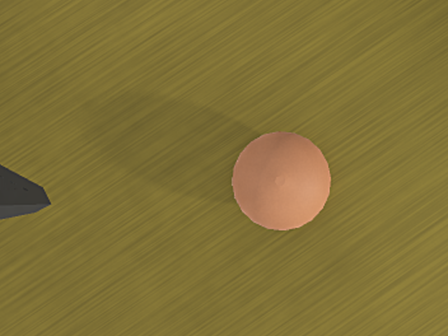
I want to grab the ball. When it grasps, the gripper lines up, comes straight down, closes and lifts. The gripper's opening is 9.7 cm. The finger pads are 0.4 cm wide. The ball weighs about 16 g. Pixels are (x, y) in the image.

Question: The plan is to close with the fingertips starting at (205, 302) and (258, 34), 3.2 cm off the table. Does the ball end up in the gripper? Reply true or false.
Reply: false
